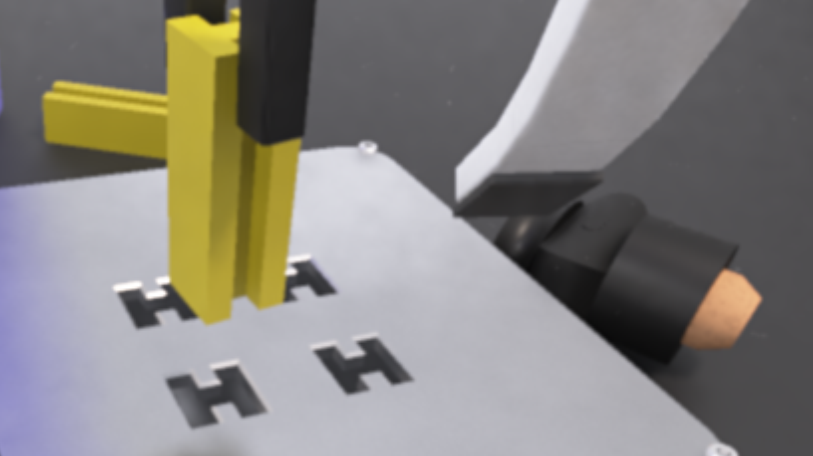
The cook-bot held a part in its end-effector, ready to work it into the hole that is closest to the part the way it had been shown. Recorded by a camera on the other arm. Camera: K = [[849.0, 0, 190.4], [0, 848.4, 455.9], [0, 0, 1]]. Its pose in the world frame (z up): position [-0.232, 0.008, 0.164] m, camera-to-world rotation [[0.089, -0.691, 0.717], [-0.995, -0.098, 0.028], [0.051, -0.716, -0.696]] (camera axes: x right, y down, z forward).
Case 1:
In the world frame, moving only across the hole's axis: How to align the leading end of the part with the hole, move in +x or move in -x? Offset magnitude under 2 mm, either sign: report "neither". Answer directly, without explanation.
neither
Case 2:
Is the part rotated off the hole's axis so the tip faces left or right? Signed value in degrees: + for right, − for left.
2
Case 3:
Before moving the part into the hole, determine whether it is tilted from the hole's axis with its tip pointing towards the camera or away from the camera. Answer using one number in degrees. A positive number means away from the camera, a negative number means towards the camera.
1
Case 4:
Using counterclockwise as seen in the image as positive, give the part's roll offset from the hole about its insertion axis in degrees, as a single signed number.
6
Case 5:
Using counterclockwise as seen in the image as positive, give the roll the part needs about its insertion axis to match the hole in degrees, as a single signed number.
-6
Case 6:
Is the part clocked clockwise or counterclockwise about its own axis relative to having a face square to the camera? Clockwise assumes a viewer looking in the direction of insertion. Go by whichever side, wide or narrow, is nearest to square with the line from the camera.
counterclockwise
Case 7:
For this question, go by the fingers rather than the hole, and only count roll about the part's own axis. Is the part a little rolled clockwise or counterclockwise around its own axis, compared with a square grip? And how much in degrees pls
0°
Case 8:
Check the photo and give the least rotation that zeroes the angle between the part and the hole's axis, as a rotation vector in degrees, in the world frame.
[2, 1, 0]
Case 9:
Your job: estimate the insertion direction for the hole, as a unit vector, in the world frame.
[0.00, 0.00, -1.00]
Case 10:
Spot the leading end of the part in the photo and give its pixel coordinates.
(224, 291)
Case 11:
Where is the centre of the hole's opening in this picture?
(216, 392)
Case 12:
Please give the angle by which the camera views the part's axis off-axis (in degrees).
56°
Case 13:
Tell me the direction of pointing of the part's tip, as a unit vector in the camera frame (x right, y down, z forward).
[-0.01, 0.70, 0.71]
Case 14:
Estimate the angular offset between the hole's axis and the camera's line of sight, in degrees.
50°
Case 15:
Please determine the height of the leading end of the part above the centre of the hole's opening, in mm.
29.6 mm
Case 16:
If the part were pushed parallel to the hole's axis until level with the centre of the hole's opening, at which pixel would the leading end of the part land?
(215, 392)
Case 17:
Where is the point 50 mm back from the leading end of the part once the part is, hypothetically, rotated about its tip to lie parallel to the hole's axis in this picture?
(246, 62)
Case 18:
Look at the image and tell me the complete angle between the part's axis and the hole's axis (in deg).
2°
